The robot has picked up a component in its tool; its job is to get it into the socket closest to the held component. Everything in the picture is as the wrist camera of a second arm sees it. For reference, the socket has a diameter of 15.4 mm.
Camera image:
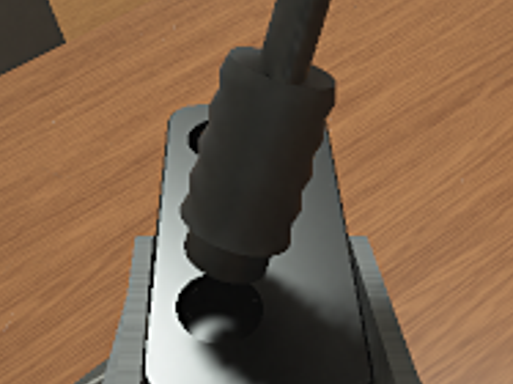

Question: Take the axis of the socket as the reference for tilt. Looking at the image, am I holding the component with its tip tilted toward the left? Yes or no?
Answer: Yes
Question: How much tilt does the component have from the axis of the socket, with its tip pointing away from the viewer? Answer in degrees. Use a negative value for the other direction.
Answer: -17
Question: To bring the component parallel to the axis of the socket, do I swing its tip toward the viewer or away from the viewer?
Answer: away
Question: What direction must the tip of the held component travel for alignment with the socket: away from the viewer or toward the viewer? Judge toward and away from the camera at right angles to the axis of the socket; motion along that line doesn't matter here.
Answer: toward
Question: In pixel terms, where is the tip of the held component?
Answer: (224, 259)
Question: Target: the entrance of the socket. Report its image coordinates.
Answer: (219, 306)
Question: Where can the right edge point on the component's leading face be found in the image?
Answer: (263, 270)
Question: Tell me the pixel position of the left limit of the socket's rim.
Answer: (175, 305)
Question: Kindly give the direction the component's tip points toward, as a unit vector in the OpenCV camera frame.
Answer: [-0.26, 0.94, 0.21]
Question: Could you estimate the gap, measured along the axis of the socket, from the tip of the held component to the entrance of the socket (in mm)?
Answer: 7 mm
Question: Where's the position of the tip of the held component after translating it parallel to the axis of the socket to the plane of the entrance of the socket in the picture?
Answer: (223, 287)
